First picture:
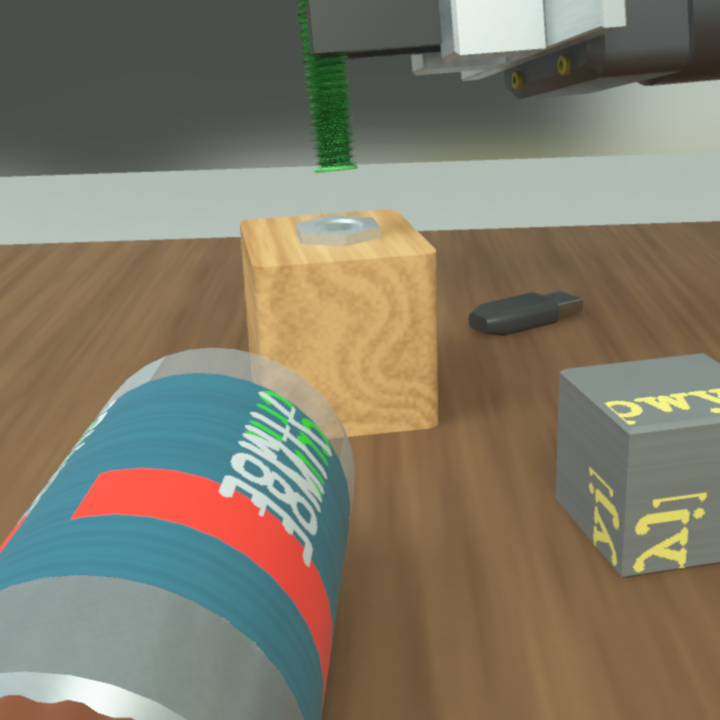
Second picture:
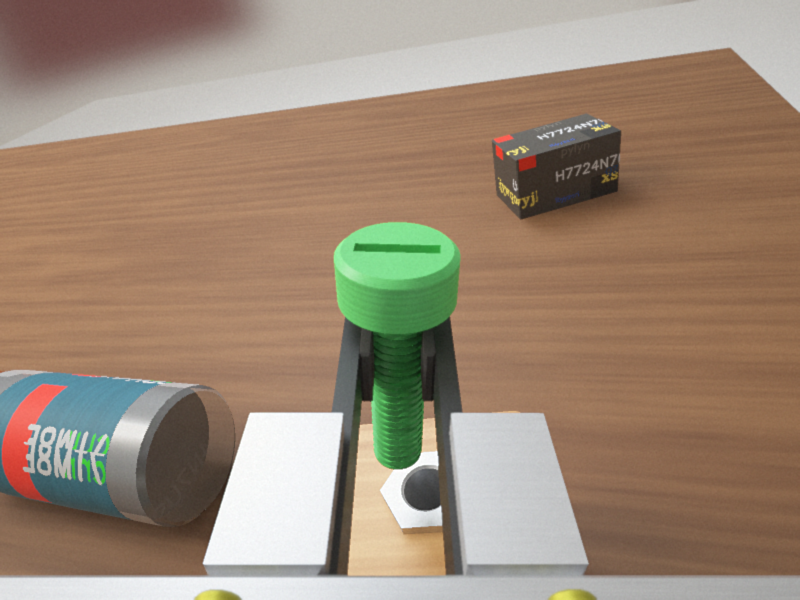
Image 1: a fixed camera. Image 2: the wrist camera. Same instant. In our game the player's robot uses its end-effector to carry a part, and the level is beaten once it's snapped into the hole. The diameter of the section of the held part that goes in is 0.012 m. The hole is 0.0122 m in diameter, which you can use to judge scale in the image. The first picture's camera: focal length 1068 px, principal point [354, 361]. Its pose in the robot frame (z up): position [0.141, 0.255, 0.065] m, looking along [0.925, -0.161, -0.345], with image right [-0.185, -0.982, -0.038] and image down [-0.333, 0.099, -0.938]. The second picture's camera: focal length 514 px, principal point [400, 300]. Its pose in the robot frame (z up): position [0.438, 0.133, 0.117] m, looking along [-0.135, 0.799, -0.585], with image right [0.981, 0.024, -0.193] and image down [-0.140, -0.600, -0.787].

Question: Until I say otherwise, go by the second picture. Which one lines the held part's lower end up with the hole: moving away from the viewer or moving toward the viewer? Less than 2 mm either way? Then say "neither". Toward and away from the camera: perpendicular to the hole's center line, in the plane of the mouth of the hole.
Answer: neither
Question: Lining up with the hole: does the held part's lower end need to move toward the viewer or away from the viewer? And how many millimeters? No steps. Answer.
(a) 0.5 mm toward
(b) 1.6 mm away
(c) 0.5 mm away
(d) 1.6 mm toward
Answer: d
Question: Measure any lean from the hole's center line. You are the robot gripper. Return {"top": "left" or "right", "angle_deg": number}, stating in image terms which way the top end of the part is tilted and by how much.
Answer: {"top": "right", "angle_deg": 11}
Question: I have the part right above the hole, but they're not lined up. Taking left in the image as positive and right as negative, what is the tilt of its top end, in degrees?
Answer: -11°
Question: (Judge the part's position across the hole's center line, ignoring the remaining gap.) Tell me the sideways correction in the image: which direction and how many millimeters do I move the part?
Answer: Right, 4.3 mm
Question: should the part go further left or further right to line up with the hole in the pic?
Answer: further right
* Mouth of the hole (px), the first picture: [337, 224]
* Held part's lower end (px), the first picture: [336, 170]
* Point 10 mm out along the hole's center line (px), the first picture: [335, 187]
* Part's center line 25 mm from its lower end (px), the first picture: [326, 72]
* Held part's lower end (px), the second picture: [398, 450]
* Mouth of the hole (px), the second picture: [426, 487]
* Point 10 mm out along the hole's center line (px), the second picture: [420, 463]
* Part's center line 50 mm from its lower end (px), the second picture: [397, 277]
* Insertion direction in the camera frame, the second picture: [0.19, 0.79, 0.59]
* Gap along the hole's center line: 15.3 mm
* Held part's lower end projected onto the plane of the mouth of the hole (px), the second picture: [409, 487]
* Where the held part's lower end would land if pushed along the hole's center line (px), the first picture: [338, 228]
